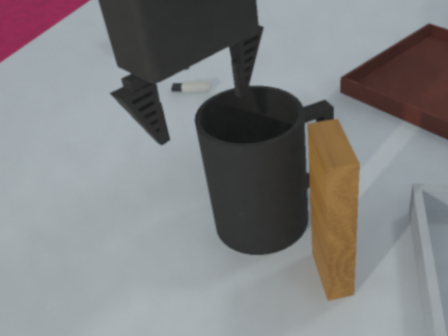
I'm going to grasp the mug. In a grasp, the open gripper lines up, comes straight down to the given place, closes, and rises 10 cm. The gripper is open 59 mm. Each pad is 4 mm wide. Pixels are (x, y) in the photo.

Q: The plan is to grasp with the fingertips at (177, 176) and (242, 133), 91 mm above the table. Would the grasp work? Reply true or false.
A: true
